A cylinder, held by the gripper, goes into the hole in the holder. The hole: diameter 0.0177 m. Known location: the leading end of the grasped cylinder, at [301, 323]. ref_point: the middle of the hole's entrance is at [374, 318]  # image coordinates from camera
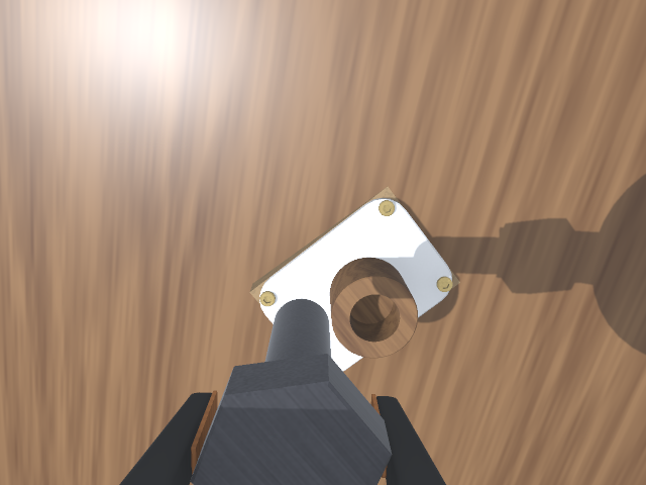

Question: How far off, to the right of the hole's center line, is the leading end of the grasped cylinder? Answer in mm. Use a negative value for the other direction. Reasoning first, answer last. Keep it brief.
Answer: Tip at [301, 323], hole at [374, 318]
Gap along the axis ≈ 40.9 mm
Pushed straight in, it lands at [305, 278]
Its miss has a component of 63.9 px to the left
Scale that way ≈ 2.88 px/mm
Offset = 63.9 / 2.88 = 22.2 mm
=> -22.2
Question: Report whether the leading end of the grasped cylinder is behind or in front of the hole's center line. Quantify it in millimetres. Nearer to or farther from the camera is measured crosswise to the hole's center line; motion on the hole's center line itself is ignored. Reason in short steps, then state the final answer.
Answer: Tip at [301, 323], hole at [374, 318]
Gap along the axis ≈ 40.9 mm
Pushed straight in, it lands at [305, 278]
Its miss has a component of 48.0 px toward the viewer
Scale that way ≈ 2.74 px/mm
Offset = 48.0 / 2.74 = 17.5 mm
=> 17.5 mm in front
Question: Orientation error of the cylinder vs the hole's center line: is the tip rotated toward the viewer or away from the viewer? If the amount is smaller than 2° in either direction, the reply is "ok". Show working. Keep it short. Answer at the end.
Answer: Tip at [301, 323]
50 mm back along its center line: [293, 430]
If it were straight, that would be at [292, 431]
The difference has a component of 0.3 px toward the viewer
At about 5.18 px/mm, that's 0.3 / 5.18 = 0.1 mm
Its back end leans asin(0.1 / 50) = 0° that way
=> ok
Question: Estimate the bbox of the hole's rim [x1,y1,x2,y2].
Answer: [349, 294, 399, 341]
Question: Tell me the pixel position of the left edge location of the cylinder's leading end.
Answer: [279, 326]
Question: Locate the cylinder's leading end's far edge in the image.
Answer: [304, 344]
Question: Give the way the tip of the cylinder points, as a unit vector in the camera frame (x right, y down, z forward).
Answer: [-0.01, -0.22, 0.98]
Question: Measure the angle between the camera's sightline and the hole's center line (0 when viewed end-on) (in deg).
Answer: 22
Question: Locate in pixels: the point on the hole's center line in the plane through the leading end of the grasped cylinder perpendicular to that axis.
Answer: [390, 372]
